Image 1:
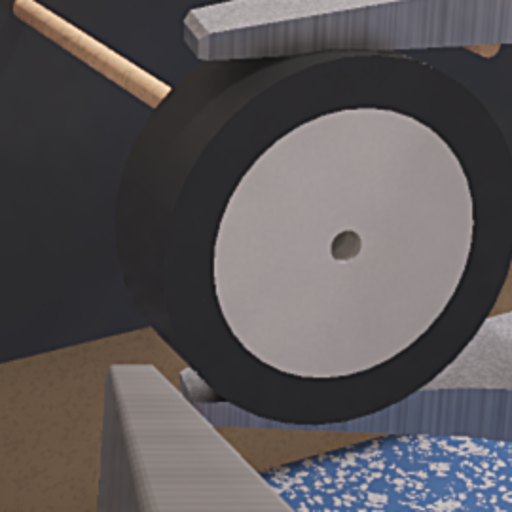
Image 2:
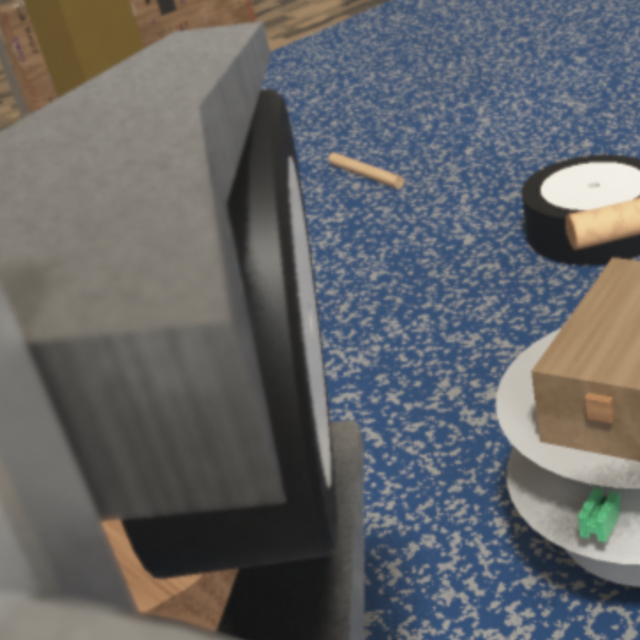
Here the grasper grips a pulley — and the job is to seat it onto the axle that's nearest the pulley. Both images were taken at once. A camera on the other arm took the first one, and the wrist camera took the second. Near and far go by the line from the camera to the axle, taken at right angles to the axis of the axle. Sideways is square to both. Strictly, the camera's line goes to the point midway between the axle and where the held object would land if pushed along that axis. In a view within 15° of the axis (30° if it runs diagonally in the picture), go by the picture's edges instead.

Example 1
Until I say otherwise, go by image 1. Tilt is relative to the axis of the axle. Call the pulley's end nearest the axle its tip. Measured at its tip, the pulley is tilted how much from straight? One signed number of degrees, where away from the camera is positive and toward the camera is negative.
+8.1°
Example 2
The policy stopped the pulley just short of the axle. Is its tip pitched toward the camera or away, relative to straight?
Its tip is pitched away from the camera.
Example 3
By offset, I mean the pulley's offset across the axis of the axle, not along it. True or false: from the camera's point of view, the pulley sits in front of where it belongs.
False
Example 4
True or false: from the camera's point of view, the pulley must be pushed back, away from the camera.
False
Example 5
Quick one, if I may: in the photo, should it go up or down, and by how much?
Up, 3 mm
